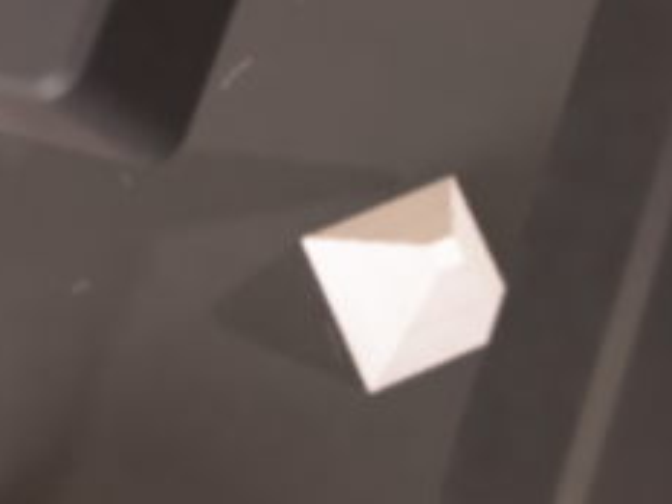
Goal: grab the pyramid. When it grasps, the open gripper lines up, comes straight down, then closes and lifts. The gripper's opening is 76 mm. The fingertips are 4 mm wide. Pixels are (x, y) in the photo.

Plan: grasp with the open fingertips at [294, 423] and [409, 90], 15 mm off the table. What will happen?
It slips out as the fingers close.
